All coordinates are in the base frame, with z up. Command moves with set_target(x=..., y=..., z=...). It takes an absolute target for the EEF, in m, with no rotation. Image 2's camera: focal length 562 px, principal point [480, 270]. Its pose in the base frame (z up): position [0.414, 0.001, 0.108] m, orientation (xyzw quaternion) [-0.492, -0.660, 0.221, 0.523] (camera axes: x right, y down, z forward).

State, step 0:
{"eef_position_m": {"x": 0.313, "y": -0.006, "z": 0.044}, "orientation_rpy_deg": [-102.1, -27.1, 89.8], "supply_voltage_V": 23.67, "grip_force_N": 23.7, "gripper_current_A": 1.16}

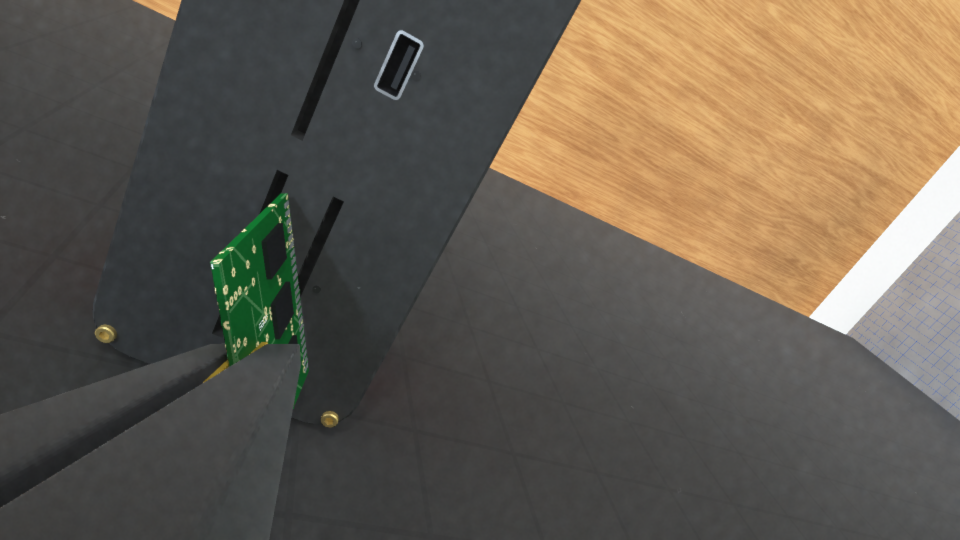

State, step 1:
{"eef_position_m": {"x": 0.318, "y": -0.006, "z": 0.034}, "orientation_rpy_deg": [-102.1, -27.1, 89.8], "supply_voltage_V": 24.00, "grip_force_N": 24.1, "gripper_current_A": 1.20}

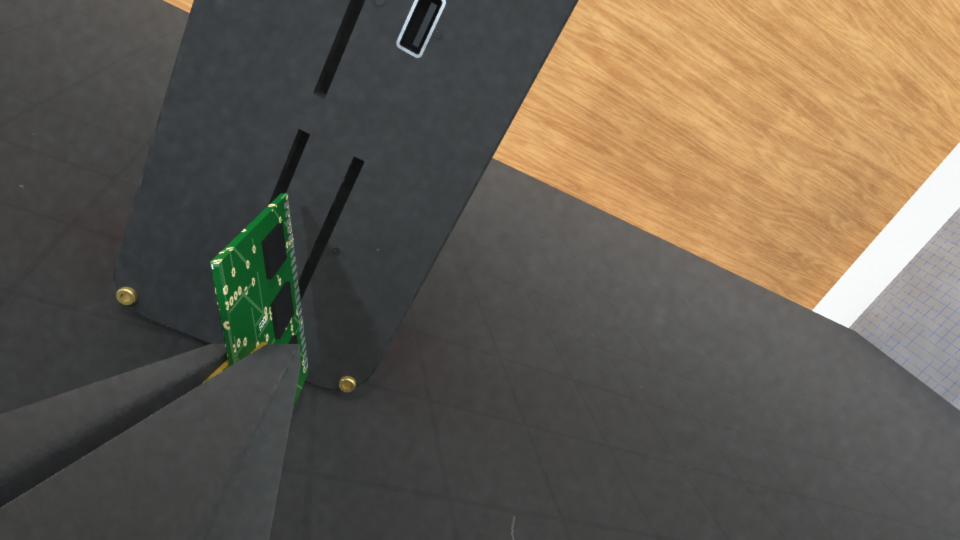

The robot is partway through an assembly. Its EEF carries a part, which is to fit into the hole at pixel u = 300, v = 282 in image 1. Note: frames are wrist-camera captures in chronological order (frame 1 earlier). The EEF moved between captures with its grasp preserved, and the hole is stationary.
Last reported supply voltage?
24.00 V
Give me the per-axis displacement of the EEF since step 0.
{"x": 0.005, "y": 0.000, "z": -0.010}
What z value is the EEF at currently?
0.034
